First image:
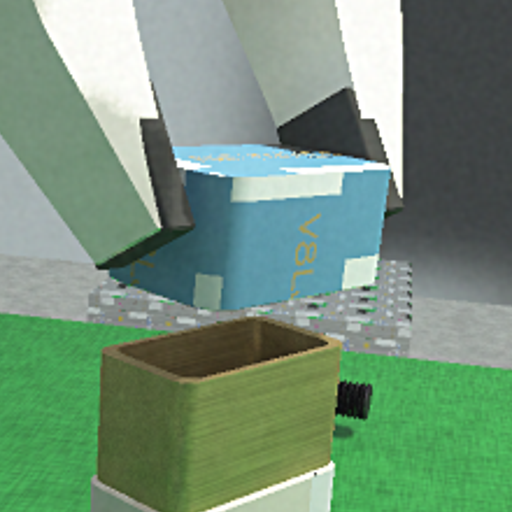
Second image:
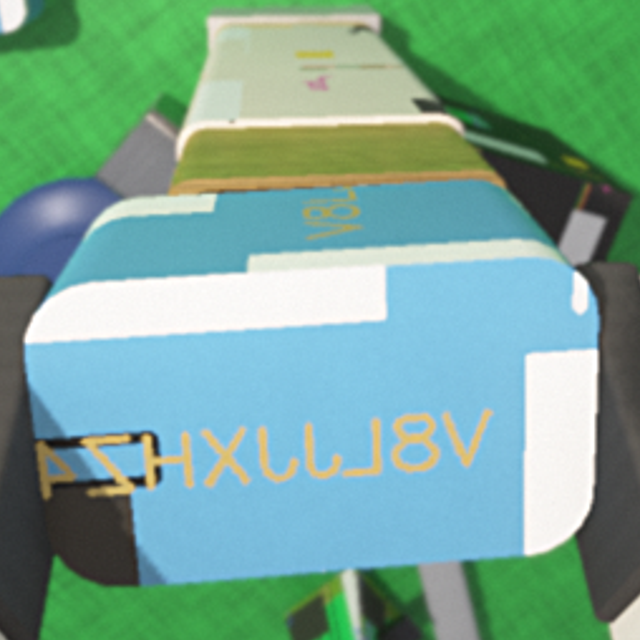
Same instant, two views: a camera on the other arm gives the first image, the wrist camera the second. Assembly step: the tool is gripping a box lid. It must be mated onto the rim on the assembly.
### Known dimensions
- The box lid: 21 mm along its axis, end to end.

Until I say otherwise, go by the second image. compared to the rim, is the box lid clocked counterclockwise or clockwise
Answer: counterclockwise
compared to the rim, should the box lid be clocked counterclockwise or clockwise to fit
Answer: clockwise
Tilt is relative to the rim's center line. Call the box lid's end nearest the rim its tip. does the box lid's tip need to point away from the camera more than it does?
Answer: no
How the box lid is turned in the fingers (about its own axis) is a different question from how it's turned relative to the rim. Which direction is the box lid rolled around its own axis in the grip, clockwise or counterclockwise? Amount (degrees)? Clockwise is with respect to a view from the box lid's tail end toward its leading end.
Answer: 2 deg counterclockwise
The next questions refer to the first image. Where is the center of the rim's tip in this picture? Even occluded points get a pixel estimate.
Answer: x=225, y=346
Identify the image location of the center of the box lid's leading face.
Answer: x=245, y=278
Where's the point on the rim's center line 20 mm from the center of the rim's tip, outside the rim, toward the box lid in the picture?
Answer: x=233, y=235
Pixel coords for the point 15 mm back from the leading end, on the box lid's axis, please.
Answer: x=255, y=194
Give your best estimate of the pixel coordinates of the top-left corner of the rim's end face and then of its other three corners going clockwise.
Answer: x=92, y=349, x=257, y=314, x=349, y=343, x=185, y=386
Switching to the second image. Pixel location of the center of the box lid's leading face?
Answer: x=312, y=310
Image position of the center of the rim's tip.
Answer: x=339, y=262
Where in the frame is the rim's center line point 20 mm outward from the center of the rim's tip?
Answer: x=357, y=347
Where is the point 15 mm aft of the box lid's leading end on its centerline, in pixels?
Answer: x=318, y=386
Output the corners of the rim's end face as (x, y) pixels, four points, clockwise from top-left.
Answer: x=163, y=180, x=507, y=169, x=499, y=338, x=173, y=355
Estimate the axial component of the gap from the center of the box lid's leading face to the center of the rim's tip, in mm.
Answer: 11.8
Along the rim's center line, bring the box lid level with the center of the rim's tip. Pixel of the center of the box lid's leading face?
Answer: x=306, y=264
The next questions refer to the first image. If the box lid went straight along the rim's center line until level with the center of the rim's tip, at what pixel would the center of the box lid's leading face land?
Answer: x=241, y=342
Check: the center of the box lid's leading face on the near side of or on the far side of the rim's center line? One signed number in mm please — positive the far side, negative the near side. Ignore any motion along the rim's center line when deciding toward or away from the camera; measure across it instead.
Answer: 3.0
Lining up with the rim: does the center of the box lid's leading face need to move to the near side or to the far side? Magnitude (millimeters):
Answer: 3.0 mm to the near side
